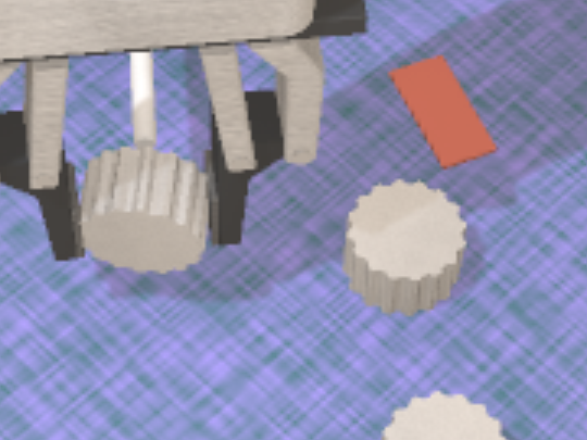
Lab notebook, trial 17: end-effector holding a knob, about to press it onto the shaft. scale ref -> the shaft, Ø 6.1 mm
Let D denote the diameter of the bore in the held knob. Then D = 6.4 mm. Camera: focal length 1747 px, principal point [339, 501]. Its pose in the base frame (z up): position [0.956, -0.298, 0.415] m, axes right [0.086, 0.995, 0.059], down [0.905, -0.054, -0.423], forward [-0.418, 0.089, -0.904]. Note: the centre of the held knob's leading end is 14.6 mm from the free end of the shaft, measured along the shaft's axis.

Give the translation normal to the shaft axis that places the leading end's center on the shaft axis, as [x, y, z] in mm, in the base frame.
[0.0, -0.5, -4.1]
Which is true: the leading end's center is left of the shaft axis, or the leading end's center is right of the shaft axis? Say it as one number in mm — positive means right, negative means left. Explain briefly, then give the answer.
Leading end at [149, 180], shaft at [145, 144]
Gap along the axis ≈ 14.6 mm
Pushed straight on, it lands at [146, 134]
Its miss has a component of 1.9 px right
Scale that way ≈ 3.84 px/mm
Offset = 1.9 / 3.84 = 0.5 mm
So: 0.5
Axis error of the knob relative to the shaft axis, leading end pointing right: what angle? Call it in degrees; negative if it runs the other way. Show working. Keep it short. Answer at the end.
Leading end at [149, 180]
10 mm back along its center line: [144, 214]
If it were straight, that would be at [150, 213]
The difference has a component of 6.7 px left
At about 3.94 px/mm, that's 6.7 / 3.94 = 1.7 mm
Its back end leans asin(1.7 / 10) = 10° that way, so its leading end points right
So: 10
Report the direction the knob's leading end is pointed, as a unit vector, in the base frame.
[-0.98, 0.17, 0.08]
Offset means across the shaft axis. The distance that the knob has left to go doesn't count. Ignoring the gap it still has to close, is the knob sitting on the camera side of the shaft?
Yes
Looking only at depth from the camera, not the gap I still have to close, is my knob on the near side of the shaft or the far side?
It's on the near side.
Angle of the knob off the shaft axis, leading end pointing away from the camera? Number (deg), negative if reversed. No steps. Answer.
-5
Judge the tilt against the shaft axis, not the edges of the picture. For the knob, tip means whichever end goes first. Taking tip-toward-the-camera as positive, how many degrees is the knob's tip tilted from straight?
5 degrees
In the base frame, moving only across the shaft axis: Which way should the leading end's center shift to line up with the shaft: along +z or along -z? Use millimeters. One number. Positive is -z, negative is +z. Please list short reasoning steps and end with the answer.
Move right ≈ -0.5 mm, along [0.00, 1.00, -0.01]
Move farther from the camera ≈ 4.1 mm, along [0.00, -0.01, -1.00]
z: -0.5 × -0.01 + 4.1 × -1.0 = -4.1 mm
So: 4.1
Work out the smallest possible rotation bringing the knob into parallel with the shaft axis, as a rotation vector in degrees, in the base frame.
[0, -5, 10]
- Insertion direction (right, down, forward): [-0.09, -0.90, 0.42]
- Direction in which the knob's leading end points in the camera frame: [0.09, -0.93, 0.35]
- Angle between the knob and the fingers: 96°
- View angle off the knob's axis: 60°
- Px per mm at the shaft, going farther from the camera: 2.3
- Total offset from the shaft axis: 4.2 mm
